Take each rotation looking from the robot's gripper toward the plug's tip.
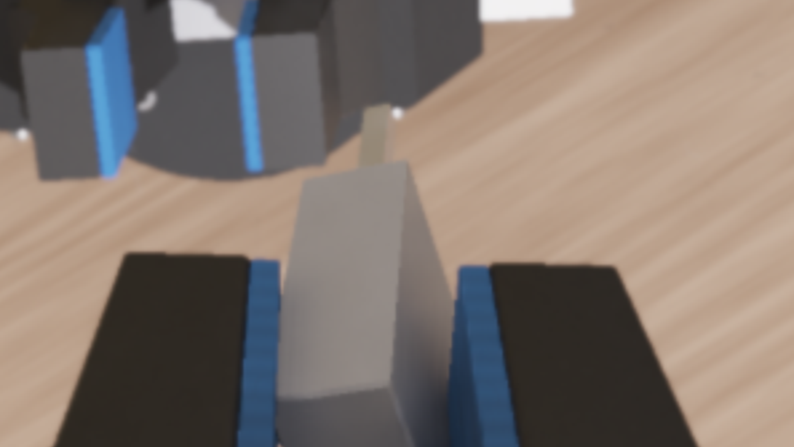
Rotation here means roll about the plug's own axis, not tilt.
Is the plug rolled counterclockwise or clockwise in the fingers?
counterclockwise
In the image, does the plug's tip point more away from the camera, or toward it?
away
